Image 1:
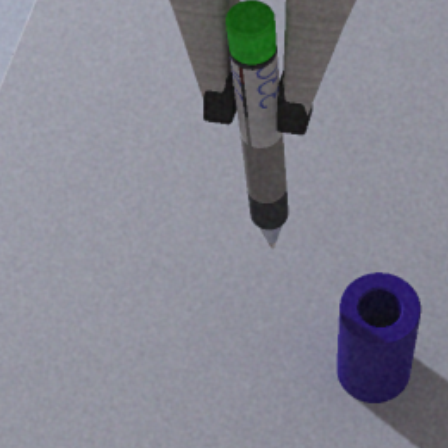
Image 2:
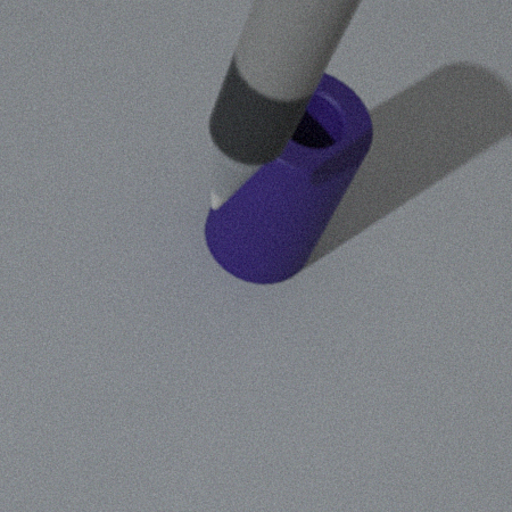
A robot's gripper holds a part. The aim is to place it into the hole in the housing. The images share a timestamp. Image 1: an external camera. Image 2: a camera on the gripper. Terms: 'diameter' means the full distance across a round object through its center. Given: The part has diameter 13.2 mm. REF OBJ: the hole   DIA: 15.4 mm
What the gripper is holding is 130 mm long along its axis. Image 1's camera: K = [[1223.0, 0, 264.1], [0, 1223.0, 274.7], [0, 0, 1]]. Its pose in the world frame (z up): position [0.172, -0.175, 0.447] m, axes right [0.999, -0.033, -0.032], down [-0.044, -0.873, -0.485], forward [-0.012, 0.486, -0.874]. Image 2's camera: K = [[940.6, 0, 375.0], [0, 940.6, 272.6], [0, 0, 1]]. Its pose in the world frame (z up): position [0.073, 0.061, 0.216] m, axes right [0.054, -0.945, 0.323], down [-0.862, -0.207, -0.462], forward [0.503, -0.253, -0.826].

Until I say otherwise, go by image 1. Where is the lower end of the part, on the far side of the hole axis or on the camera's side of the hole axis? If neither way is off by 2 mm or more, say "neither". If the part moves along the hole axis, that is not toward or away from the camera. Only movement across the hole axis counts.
far side
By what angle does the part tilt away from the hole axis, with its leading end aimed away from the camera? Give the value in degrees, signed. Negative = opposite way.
2
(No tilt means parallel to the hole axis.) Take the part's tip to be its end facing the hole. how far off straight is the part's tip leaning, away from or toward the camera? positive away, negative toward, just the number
+2°
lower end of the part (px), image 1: [272, 247]
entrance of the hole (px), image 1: [380, 307]
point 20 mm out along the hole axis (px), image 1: [383, 280]
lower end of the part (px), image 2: [215, 206]
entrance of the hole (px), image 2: [311, 118]
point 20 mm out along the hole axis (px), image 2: [337, 60]
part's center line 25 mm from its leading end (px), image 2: [248, 131]
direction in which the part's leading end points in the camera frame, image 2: [-0.36, 0.43, 0.83]
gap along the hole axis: 14 mm
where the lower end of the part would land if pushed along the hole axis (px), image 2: [202, 243]
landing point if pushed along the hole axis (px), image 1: [273, 266]
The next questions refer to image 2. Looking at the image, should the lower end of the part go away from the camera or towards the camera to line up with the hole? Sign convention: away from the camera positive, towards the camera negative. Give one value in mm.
41
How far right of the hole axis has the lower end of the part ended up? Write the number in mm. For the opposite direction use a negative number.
-11
